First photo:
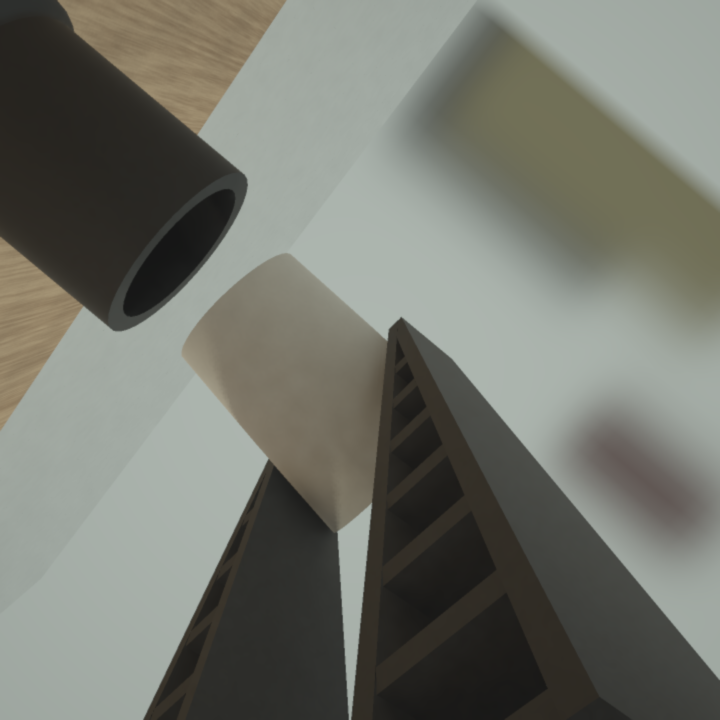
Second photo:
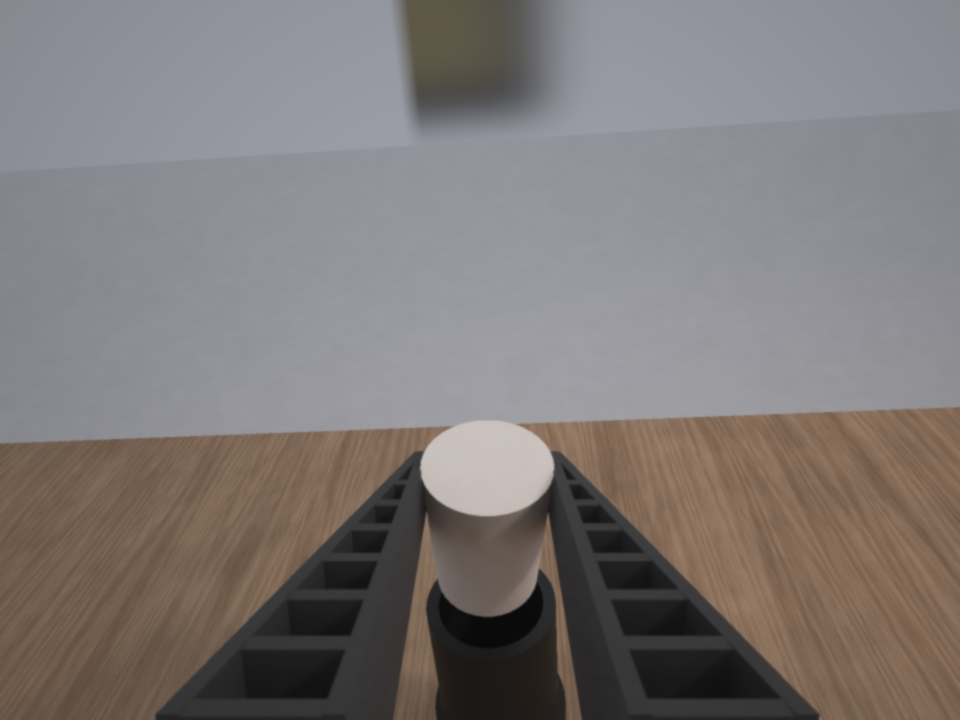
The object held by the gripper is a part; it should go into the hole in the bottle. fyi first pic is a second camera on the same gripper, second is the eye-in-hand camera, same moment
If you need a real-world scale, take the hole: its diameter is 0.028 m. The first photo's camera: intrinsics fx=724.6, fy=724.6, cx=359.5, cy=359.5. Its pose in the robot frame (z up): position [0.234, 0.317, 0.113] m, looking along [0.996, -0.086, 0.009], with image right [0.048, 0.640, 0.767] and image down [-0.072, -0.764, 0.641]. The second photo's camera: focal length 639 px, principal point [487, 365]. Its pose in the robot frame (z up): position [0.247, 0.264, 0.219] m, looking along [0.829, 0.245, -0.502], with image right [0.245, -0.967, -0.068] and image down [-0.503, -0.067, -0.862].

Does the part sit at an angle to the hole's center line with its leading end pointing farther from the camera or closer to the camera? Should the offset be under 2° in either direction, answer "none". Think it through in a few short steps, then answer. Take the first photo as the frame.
Leading end at [238, 306]
30 mm back along its center line: [362, 434]
If it were straight, that would be at [374, 420]
The difference has a component of 1.0 px closer to the camera
At about 0.48 px/mm, that's 1.0 / 0.48 = 2.1 mm
Its back end leans asin(2.1 / 30) = 4° that way, so its leading end points farther from the camera
Answer: Farther

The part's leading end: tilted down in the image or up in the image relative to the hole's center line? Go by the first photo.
Up

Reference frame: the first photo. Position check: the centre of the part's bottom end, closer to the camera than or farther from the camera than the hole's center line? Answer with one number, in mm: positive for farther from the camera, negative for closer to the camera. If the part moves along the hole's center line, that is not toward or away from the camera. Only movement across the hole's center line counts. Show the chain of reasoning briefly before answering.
The first photo: leading end at [238, 306], hole at [181, 254]
The second photo: leading end at [487, 571], hole at [490, 601]
Let g be the gap along the axis, d the offset away from the first photo's camera, and s the offset downward in the first photo
s ≈ 0.7 mm
In the first photo it looks 12.6 mm out along the axis: 0.96 g + 0.26 d = 12.6
In the second photo it looks 7.3 mm out along the axis: 0.64 g + 0.69 d - 0.34 s = 7.3
Solving: g = 13.6 mm, d = -1.7 mm
Answer: -1.7
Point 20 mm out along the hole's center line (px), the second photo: [485, 547]
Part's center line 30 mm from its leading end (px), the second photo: [487, 489]
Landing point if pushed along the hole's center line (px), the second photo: [490, 607]
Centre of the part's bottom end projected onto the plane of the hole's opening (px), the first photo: [176, 255]
